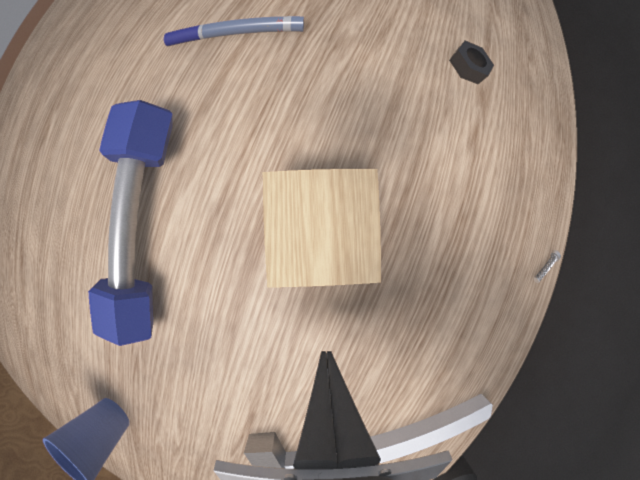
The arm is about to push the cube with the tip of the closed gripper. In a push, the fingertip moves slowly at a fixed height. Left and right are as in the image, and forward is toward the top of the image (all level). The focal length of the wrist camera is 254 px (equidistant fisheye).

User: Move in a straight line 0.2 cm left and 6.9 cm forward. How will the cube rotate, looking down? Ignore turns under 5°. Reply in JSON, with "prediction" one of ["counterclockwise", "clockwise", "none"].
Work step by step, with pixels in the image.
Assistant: The push goes from (325, 355) to (323, 246).
In the image, it goes mostly up.
The center of mass is at (320, 227).
The push's line passes through the center of mass.
Pushing up, through the center of mass, slides it with almost no turn.
Answer: {"prediction": "none"}

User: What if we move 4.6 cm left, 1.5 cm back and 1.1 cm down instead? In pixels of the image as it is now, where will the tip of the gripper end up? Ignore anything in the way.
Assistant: (258, 365)

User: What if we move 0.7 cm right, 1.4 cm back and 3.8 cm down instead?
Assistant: (331, 347)

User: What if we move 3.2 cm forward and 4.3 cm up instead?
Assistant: (332, 339)
